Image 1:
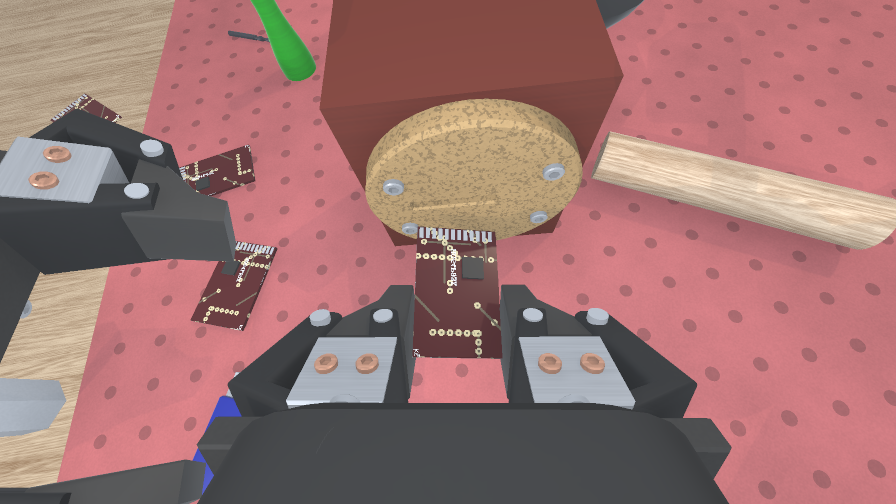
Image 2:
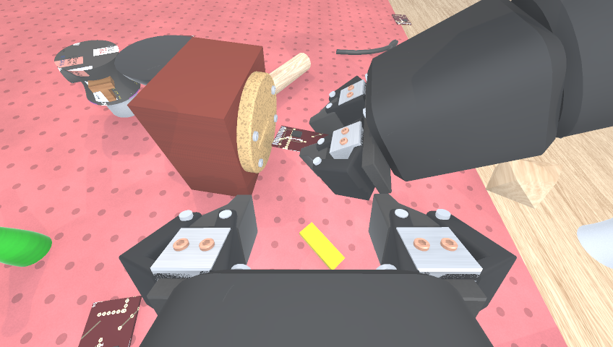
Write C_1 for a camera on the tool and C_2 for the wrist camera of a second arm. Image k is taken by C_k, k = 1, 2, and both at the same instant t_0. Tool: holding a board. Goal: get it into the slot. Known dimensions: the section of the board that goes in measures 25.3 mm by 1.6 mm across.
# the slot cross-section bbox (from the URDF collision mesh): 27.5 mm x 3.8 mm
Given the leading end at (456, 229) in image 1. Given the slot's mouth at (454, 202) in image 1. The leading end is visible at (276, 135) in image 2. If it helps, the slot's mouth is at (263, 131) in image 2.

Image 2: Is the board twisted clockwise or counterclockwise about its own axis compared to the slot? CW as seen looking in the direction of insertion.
clockwise

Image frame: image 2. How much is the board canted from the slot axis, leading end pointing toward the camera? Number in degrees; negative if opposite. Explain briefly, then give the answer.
If it were straight, the board would be seen about 79° from end-on
It's seen about 77° from end-on
Its rear end leans 79 - 77 = 2° toward the camera, so its leading end points away from the camera
So: -2

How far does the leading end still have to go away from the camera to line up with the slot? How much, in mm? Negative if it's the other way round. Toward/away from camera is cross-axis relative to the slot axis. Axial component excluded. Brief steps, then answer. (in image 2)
Image 2: leading end at (276, 135), slot at (263, 131)
Image 1: leading end at (456, 229), slot at (454, 202)
Let g be the gap along the axis, d the offset away from image 2's camera, and s the offset downward in image 2
s ≈ 1.3 mm
In image 2 it looks 9.1 mm out along the axis: 0.97 g + 0.25 d = 9.1
In image 1 it looks 0.1 mm across the axis (right is positive): 0.71 d - 0.71 s = 0.1
Solving: g = 9.0 mm, d = 1.4 mm
So: -1.4

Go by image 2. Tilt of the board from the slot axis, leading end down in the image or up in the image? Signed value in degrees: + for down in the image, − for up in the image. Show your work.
Leading end at (276, 135)
20 mm back along its center line: (304, 140)
If it were straight, that would be at (304, 139)
The difference has a component of 1.3 px down in the image
At about 1.45 px/mm, that's 1.3 / 1.45 = 0.9 mm
Its rear end leans asin(0.9 / 20) = 3° that way, so its leading end points up in the image
So: -3

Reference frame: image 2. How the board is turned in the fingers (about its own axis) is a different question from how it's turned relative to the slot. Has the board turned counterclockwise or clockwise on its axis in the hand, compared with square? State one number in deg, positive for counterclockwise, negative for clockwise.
-10

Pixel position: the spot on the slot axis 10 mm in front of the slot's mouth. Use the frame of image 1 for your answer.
(456, 229)

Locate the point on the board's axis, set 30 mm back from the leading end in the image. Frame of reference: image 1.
(457, 323)

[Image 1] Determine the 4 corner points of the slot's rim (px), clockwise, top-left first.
(411, 203), (496, 195), (496, 201), (413, 209)

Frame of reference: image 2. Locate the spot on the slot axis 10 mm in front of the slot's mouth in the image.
(277, 133)

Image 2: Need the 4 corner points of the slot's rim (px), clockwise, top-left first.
(268, 116), (268, 120), (258, 148), (258, 144)

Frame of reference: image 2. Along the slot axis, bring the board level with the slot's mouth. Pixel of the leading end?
(264, 133)

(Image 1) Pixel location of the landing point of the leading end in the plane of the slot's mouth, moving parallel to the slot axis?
(454, 205)

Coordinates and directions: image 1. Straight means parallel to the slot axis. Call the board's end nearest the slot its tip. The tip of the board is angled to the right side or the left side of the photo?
It is angled to the right side.
